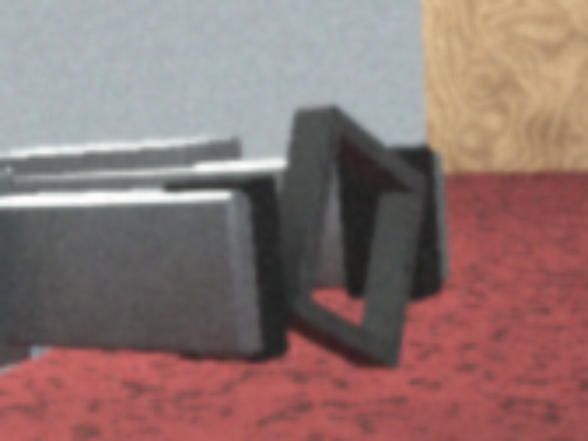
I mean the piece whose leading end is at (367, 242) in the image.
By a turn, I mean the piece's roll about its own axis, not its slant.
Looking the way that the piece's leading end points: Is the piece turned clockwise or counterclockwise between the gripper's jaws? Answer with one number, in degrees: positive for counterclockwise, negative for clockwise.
26.5
